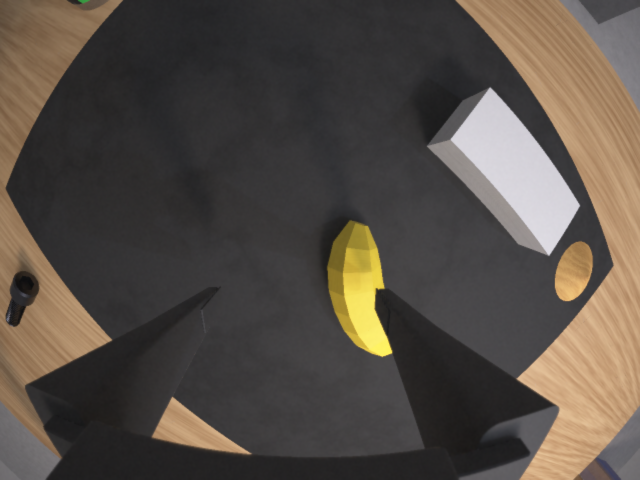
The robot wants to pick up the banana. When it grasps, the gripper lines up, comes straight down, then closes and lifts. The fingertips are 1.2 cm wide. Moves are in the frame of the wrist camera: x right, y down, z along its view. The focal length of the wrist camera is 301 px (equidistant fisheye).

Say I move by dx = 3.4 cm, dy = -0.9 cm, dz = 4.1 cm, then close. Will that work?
Yes

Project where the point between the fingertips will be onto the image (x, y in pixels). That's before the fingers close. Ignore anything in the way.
(353, 273)

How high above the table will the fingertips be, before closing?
0.4 cm

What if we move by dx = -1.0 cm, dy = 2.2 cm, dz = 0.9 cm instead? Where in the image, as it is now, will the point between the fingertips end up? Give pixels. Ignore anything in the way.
(281, 333)

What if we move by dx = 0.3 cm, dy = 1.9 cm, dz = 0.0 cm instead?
(304, 333)
